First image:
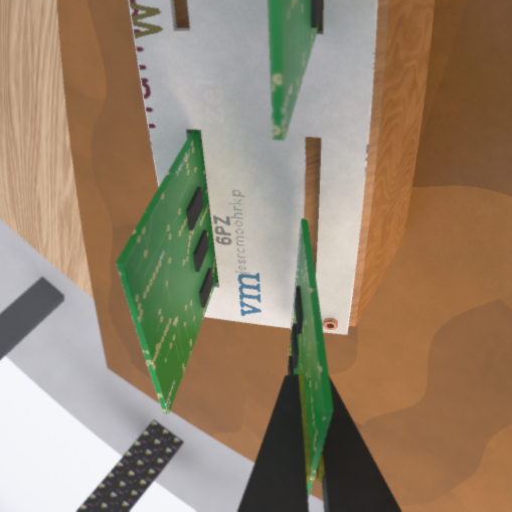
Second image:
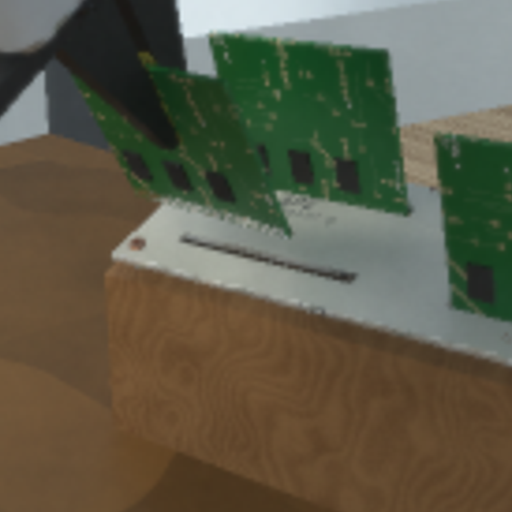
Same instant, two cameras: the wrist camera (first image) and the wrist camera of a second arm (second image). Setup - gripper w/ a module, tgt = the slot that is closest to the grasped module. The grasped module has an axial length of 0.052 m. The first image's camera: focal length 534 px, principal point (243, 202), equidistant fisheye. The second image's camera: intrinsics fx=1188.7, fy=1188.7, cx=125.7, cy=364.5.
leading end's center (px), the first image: (296, 292)
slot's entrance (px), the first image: (310, 227)
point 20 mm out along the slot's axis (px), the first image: (300, 282)
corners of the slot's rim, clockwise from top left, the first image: (304, 136), (321, 137), (314, 299), (301, 297)
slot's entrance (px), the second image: (263, 256)
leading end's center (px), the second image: (211, 214)
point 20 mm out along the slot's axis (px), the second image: (248, 192)
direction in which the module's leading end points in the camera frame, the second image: [0.38, 0.58, 0.72]
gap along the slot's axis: 8.3 mm
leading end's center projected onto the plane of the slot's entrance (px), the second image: (217, 239)
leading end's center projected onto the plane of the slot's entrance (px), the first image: (301, 271)
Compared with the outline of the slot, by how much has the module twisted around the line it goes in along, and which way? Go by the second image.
Clockwise, 3.1°.
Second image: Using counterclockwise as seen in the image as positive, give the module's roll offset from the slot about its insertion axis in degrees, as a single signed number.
-3.1
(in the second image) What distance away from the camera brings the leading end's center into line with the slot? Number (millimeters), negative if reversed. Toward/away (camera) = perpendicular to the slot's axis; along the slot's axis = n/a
-12.6
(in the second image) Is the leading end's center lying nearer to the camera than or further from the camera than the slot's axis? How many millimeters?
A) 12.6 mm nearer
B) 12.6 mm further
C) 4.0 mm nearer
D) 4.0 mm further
B
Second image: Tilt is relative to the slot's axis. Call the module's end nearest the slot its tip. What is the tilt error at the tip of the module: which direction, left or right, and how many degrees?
Right, 8.5°
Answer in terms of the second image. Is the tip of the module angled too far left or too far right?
Too far right
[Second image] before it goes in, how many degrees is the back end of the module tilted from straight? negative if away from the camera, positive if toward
+9.3°
